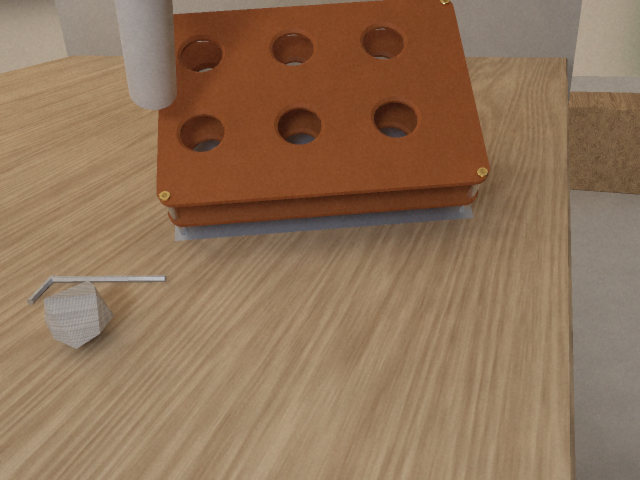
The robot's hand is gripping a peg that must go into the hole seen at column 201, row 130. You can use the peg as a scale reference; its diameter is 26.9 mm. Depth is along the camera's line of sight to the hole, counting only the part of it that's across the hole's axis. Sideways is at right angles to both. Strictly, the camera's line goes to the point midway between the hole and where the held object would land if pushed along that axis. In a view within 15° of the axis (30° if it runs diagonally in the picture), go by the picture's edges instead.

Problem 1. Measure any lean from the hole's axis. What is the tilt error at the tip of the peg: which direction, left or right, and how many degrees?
Left, 11°

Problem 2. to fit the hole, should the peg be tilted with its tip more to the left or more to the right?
right

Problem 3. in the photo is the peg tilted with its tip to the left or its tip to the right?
left

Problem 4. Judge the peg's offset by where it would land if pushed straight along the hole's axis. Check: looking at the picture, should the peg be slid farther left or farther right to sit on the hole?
Farther right

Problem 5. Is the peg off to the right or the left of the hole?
It's off to the left.

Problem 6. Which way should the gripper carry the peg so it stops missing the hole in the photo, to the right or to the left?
It should carry it to the right.

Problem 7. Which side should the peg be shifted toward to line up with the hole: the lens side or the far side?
the lens side
